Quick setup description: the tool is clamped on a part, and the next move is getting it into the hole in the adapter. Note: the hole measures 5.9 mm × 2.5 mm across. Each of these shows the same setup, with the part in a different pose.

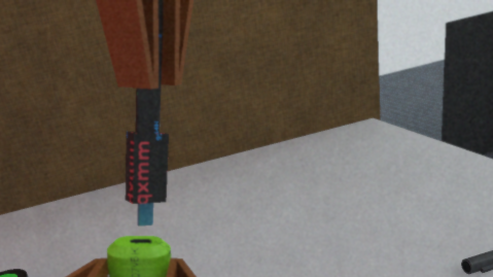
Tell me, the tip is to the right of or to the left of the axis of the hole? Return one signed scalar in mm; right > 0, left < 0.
+1.6

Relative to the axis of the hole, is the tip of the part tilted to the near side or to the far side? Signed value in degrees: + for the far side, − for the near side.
-6

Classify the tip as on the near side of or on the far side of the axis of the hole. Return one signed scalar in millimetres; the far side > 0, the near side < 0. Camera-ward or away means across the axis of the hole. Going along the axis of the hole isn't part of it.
+11.2

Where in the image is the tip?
[145, 225]

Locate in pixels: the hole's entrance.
[140, 241]

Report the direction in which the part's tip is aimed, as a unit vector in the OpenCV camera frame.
[-0.06, 0.95, 0.31]

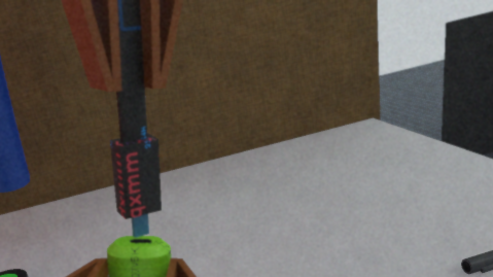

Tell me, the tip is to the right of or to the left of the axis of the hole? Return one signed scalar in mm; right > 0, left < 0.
+0.2

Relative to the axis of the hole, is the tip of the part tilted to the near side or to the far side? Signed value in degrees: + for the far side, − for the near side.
+6

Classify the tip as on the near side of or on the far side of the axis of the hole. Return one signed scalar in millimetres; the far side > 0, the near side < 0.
-0.1

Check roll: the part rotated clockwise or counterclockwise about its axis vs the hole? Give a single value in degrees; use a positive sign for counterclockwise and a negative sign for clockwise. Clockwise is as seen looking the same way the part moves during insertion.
+31

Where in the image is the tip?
[141, 234]

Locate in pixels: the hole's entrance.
[140, 241]

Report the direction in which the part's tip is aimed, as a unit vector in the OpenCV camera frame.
[0.00, 0.86, 0.51]

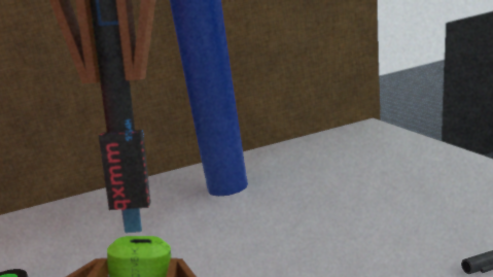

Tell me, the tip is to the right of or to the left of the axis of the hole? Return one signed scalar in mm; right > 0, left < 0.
-1.9

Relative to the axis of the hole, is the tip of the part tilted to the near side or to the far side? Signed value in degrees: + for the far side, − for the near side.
-4

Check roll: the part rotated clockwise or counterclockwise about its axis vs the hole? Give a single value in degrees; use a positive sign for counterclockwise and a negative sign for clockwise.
0

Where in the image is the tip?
[133, 231]

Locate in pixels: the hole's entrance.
[140, 241]

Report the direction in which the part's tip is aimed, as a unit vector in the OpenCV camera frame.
[0.07, 0.93, 0.36]

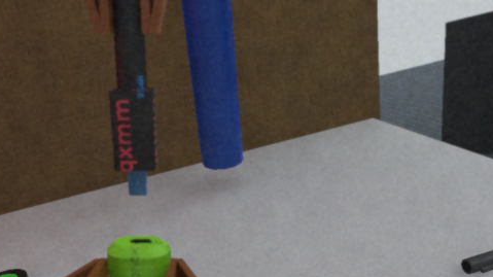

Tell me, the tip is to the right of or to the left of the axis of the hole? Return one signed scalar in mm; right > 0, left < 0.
0.0

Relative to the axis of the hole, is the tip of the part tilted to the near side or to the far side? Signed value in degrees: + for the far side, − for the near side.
0

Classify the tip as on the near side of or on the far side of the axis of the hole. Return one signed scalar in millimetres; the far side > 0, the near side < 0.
0.0

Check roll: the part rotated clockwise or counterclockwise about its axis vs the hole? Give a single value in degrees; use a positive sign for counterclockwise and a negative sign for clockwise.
0

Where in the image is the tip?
[138, 194]

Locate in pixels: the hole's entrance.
[140, 241]

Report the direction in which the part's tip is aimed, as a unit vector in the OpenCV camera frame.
[0.00, 0.91, 0.42]

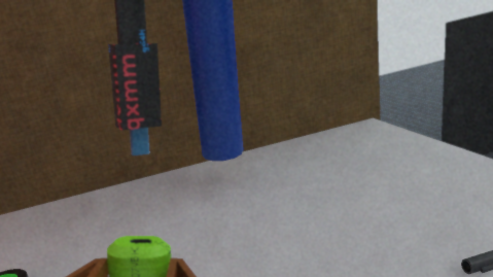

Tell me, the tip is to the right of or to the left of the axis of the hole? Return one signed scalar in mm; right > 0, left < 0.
+1.3

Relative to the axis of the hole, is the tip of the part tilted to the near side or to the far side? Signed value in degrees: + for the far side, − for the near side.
+1

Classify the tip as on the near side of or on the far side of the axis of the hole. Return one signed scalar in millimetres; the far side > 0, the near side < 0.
+3.6

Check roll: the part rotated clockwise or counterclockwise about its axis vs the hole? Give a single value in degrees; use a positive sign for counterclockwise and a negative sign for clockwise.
+25

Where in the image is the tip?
[140, 154]

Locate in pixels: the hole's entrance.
[140, 241]

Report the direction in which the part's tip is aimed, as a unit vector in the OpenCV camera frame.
[0.02, 0.90, 0.43]

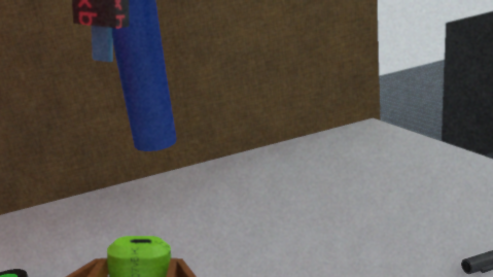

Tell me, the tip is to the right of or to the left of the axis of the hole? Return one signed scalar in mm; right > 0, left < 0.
-6.7

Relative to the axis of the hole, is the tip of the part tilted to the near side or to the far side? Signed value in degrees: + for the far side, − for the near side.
+6

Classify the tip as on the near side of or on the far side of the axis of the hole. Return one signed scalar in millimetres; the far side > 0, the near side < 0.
-6.3

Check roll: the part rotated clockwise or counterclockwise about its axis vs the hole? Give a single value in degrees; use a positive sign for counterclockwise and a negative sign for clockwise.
-21

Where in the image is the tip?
[102, 60]

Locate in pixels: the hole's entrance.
[140, 241]

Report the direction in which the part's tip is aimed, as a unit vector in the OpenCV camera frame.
[-0.07, 0.86, 0.50]

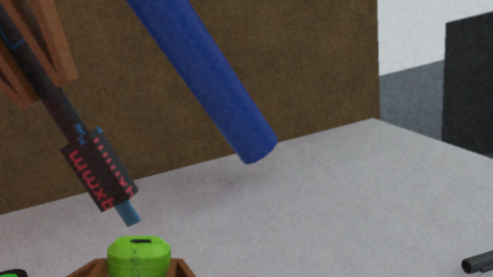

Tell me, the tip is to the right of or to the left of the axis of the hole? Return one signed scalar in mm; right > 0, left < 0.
-1.6

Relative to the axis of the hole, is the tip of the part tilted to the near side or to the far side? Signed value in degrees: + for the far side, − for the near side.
-6

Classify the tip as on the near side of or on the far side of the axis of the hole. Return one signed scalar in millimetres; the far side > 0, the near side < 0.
+1.5

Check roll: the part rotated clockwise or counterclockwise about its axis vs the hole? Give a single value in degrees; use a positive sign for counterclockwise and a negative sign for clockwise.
-19

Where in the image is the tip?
[134, 223]

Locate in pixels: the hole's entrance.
[140, 241]

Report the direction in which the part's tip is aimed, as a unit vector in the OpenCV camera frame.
[0.49, 0.80, 0.34]

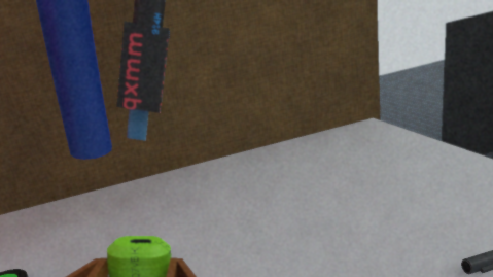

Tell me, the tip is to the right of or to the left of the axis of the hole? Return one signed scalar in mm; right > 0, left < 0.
+0.3

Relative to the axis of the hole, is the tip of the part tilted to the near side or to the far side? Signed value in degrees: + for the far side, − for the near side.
-7

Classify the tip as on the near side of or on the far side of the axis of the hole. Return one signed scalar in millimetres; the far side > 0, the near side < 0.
+1.7

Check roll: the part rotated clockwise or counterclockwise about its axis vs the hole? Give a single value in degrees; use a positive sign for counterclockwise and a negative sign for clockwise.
+1

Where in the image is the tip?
[136, 139]

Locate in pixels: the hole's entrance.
[140, 241]

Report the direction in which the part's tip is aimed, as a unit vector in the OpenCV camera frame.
[-0.14, 0.95, 0.29]
